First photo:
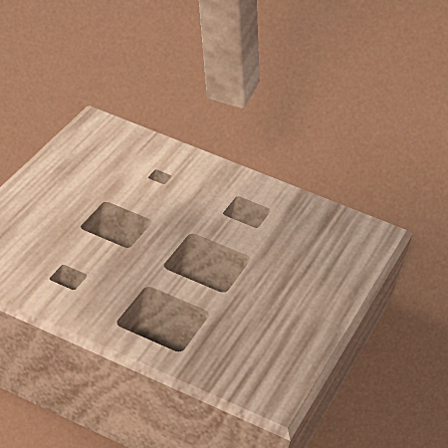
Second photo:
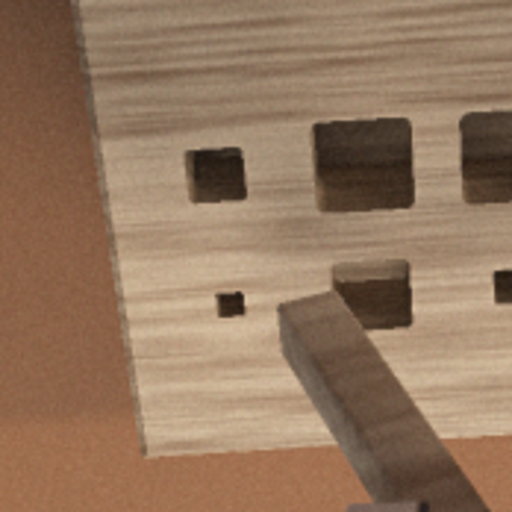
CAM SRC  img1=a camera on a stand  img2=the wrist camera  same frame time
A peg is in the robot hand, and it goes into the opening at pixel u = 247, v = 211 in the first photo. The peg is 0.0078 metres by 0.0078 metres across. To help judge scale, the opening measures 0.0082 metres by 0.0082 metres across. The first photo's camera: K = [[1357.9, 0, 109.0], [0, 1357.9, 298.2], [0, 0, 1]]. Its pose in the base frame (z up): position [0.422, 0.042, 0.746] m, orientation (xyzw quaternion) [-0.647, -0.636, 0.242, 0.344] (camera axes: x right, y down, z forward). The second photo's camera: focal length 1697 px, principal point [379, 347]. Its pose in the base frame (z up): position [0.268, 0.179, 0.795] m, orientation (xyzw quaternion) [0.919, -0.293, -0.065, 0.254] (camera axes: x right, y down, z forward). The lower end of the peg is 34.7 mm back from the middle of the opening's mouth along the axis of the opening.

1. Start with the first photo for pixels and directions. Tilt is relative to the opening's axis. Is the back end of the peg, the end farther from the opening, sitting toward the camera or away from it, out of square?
Toward the camera
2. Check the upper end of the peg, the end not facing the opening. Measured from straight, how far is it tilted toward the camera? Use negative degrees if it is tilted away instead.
18°
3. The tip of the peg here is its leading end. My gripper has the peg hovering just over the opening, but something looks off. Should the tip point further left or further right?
Further left.
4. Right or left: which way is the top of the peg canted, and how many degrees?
Left, 10 degrees
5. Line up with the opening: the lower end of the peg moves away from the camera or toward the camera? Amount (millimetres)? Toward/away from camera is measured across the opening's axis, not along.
Away, 11.0 mm
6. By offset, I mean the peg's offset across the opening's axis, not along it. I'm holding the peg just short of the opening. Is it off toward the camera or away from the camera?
It's off toward the camera.
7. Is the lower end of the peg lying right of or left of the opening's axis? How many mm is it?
Left, 8.0 mm
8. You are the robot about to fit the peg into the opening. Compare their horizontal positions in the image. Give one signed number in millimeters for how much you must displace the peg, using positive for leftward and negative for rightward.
-8.0 mm
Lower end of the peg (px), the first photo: [233, 88]
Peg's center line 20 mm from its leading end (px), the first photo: [228, 10]
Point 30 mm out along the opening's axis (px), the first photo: [276, 89]
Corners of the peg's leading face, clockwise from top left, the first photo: [222, 69], [260, 79], [244, 108], [205, 97]
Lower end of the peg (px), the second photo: [309, 323]
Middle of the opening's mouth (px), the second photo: [215, 175]
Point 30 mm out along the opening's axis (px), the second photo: [202, 277]
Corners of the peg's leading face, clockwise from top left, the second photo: [276, 304], [337, 288], [341, 340], [281, 356]
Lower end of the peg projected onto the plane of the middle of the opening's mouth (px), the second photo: [310, 200]
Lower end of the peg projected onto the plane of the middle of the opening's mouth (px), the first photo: [202, 234]
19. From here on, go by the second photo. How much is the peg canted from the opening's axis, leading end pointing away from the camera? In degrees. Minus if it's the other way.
-2
